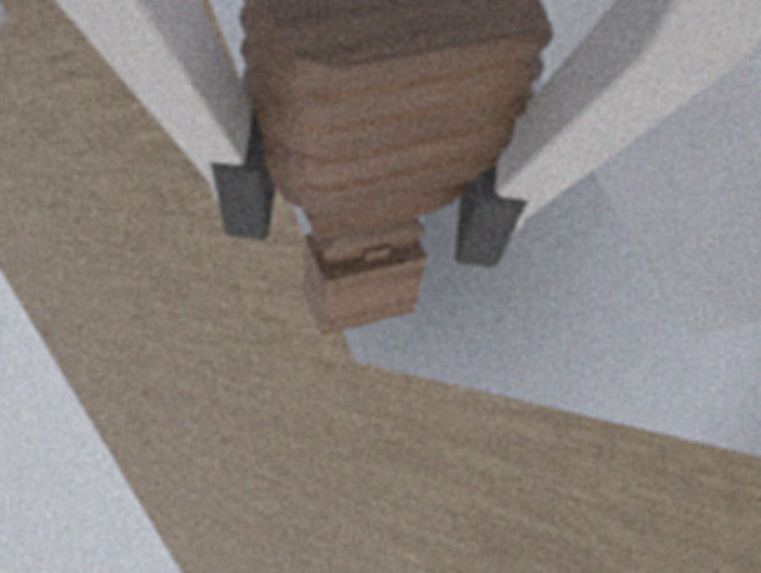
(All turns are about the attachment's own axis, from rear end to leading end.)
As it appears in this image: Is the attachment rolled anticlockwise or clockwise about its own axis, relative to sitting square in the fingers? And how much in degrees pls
26° anticlockwise
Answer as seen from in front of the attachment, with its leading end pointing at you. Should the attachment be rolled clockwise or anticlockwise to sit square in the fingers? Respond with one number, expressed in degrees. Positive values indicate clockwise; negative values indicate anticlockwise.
-26
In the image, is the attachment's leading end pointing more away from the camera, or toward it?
away
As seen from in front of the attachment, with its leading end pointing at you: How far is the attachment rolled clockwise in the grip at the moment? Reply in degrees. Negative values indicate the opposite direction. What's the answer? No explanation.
26
